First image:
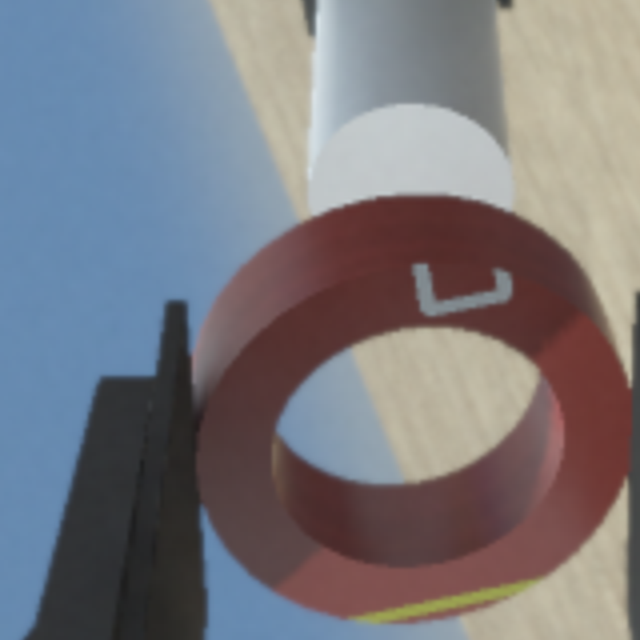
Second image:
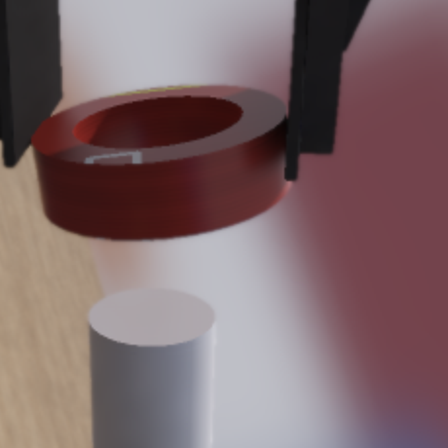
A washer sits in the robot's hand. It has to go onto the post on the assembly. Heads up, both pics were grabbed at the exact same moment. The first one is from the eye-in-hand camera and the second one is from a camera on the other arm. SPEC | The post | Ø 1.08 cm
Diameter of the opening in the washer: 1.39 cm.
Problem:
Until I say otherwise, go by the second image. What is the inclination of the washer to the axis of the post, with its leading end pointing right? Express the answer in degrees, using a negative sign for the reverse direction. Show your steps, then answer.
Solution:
Leading end at (166, 194)
10 mm back along its center line: (152, 76)
If it were straight, that would be at (167, 76)
The difference has a component of 14.5 px left
At about 12.51 px/mm, that's 14.5 / 12.51 = 1.2 mm
Its rear end leans asin(1.2 / 10) = 7° that way, so its leading end points right
Answer: 7
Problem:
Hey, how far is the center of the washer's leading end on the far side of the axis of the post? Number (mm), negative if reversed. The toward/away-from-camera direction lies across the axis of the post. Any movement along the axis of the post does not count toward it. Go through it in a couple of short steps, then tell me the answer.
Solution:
The second image: leading end at (166, 194), post at (151, 315)
The first image: leading end at (401, 370), post at (410, 193)
Let g be the gap along the axis, d the offset away from the second image's camera, and s the offset to the right in the second image
s ≈ 1.2 mm
In the second image it looks 10.2 mm out along the axis: 0.89 g + 0.45 d = 10.2
In the first image it looks 8.7 mm out along the axis: 0.53 g + 0.84 d + 0.11 s = 8.7
Solving: g = 9.3 mm, d = 4.4 mm
Answer: 4.4
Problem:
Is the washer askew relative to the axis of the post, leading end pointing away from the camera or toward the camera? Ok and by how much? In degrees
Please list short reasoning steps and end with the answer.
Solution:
If it were straight, the washer would be seen about 69° from end-on
It's seen about 70° from end-on
Its rear end leans 70 - 69 = 1° away from the camera, so its leading end points toward the camera
Answer: Toward, 1 degree
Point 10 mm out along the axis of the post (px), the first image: (413, 303)
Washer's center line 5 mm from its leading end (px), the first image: (415, 433)
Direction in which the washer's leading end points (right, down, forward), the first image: [-0.14, -0.43, 0.89]
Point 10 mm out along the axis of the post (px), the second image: (151, 204)
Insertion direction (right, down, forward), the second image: [0.00, 0.88, 0.48]
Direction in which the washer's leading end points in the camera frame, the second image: [0.12, 0.88, 0.46]
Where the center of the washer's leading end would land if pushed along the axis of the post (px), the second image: (165, 292)
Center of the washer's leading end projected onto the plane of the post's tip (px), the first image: (400, 266)
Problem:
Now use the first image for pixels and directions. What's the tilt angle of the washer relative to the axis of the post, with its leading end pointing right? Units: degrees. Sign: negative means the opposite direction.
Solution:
-7
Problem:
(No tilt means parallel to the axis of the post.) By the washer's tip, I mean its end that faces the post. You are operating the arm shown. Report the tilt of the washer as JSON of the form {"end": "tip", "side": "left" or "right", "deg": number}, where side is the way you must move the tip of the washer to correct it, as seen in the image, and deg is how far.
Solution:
{"end": "tip", "side": "right", "deg": 7}
